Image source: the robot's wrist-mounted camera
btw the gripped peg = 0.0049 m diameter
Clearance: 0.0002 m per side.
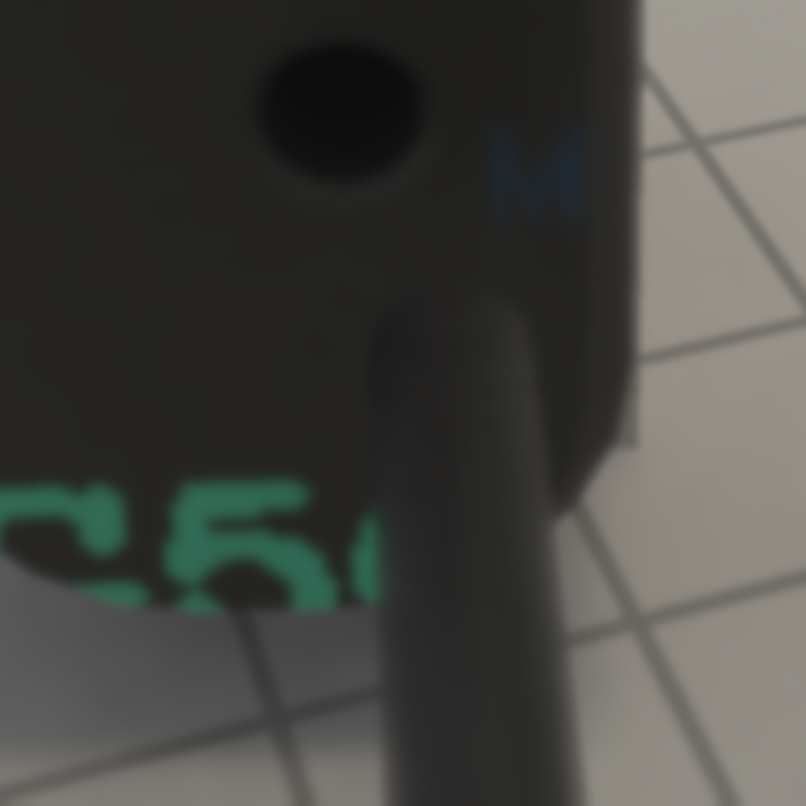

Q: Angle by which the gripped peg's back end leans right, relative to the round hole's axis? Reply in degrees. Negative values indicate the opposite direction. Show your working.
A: Leading end at (448, 340)
10 mm back along its center line: (467, 575)
If it were straight, that would be at (449, 580)
The difference has a component of 17.8 px right
At about 36.8 px/mm, that's 17.8 / 36.8 = 0.5 mm
Its back end leans asin(0.5 / 10) = 3° that way, so its leading end points left
Answer: +3
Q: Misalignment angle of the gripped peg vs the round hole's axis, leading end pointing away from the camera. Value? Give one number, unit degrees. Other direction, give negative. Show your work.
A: Leading end at (448, 340)
10 mm back along its center line: (467, 575)
If it were straight, that would be at (449, 580)
The difference has a component of 5.2 px closer to the camera
At about 28.34 px/mm, that's 5.2 / 28.34 = 0.2 mm
Its back end leans asin(0.2 / 10) = 1° that way, so its leading end points farther from the camera
Answer: +1
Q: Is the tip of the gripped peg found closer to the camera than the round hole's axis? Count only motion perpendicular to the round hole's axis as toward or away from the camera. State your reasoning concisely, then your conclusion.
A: Leading end at (448, 340), round hole at (341, 124)
Gap along the axis ≈ 5.5 mm
Pushed straight in, it lands at (448, 230)
Its miss has a component of 104.5 px farther from the camera
Scale that way ≈ 25.79 px/mm
Offset = 104.5 / 25.79 = 4.1 mm
Answer: No
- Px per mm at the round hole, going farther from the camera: 26.3
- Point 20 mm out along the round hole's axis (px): (313, 586)
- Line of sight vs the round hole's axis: 35°
